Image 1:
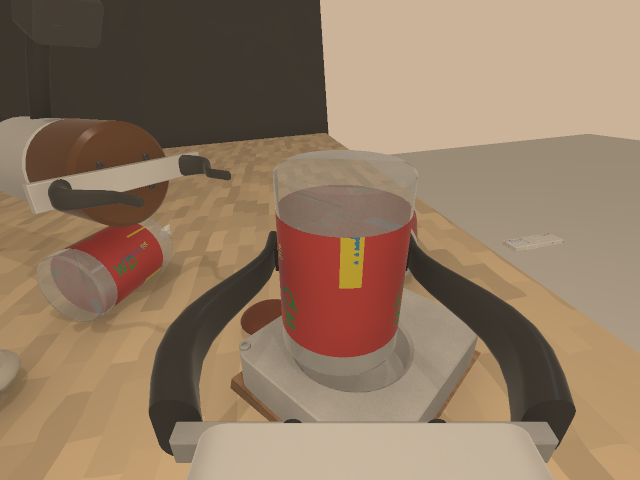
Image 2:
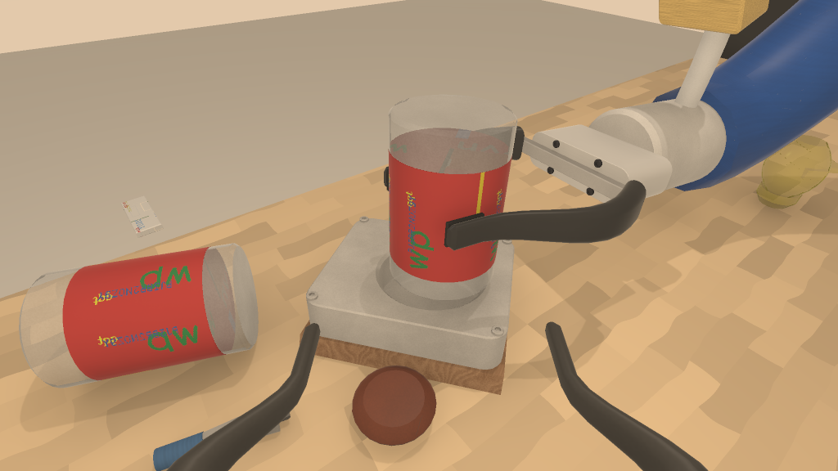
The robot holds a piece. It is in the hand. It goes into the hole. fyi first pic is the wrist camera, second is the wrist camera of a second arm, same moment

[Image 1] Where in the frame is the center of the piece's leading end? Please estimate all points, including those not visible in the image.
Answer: (339, 333)
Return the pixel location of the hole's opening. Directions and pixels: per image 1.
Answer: (351, 340)
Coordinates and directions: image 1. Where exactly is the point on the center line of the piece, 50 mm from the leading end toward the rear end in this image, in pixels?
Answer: (341, 254)
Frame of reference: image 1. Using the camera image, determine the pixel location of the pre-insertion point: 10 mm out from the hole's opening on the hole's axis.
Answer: (352, 326)
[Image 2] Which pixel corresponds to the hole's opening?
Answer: (431, 271)
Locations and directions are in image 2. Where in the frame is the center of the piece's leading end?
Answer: (441, 268)
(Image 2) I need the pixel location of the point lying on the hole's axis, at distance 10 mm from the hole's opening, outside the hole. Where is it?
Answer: (432, 258)
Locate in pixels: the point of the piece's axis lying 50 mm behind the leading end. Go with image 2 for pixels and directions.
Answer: (446, 193)
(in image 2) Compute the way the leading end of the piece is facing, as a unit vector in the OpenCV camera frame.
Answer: [-0.03, 0.84, 0.55]
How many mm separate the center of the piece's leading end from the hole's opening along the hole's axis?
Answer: 6.8 mm
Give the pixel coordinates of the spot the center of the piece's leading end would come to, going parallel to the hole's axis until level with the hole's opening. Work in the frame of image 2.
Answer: (440, 277)
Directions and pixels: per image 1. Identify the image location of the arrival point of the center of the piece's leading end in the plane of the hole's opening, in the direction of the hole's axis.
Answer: (338, 342)
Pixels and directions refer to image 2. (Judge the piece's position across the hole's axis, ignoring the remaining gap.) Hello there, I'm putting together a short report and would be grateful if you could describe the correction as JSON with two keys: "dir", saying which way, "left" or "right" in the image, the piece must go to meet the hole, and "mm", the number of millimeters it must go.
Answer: {"dir": "left", "mm": 5.5}
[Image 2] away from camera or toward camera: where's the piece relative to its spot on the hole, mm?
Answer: toward camera, 5.0 mm
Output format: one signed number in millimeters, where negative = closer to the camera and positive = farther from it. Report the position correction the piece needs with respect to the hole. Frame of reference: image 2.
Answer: 5.0
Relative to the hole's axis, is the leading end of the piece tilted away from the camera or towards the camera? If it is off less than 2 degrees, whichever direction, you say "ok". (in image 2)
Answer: ok
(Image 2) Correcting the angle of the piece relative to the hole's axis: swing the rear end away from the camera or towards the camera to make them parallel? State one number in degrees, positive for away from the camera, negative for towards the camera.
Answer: 0.0
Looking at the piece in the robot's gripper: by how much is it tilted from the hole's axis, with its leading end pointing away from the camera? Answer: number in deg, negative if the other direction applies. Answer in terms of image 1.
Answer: 0.0
